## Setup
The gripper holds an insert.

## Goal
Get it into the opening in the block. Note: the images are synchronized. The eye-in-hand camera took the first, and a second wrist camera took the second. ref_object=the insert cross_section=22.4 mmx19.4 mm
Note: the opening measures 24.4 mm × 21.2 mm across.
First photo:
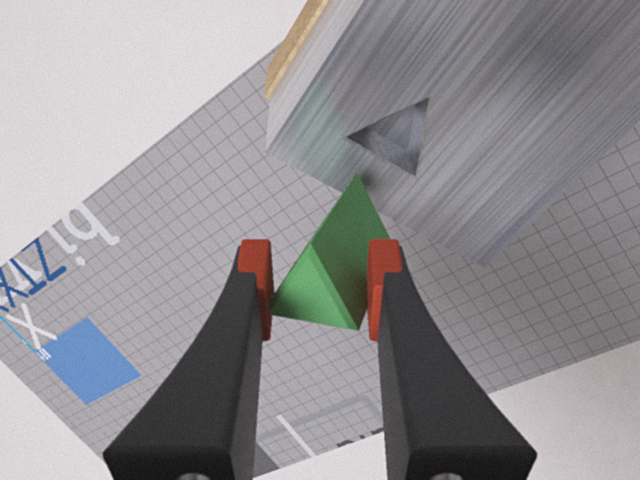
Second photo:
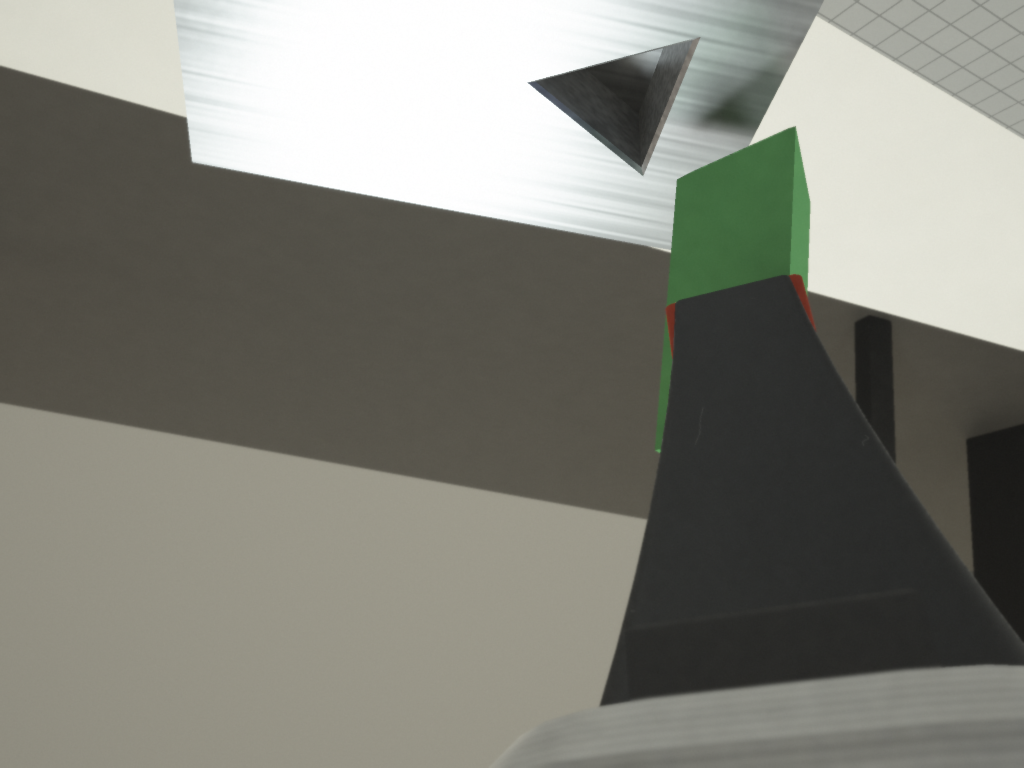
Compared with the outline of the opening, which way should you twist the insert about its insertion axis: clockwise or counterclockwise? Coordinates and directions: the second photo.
Twist it clockwise.
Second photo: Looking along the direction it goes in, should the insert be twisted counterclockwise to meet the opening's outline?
No.
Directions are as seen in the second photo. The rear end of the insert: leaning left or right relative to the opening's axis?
Left
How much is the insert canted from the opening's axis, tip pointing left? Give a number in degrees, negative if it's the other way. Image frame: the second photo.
-9
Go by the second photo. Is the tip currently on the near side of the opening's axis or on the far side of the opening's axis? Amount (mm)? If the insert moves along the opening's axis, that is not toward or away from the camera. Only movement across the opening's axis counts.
Far side, 9.1 mm
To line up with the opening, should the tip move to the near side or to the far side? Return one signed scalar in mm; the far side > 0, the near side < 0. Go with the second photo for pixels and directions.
-9.1
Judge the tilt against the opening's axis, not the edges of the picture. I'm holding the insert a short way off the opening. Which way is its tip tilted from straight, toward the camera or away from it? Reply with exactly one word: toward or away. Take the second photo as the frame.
toward
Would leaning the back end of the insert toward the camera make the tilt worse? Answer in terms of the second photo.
No
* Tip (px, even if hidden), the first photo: [355, 214]
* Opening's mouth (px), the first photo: [397, 139]
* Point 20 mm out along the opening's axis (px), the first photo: [407, 178]
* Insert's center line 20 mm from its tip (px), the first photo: [338, 244]
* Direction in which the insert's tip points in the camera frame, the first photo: [0.27, -0.43, 0.86]
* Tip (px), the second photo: [760, 164]
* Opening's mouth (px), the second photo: [622, 102]
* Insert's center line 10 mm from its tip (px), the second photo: [757, 223]
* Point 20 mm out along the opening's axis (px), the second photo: [626, 187]
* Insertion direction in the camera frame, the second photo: [0.05, -0.80, 0.59]
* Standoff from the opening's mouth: 9.1 mm
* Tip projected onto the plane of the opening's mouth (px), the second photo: [753, 127]
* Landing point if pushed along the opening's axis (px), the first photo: [353, 196]
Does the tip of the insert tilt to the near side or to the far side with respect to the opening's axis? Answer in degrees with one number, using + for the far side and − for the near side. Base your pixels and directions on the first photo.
+15
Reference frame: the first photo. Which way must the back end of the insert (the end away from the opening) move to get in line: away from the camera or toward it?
Away from the camera
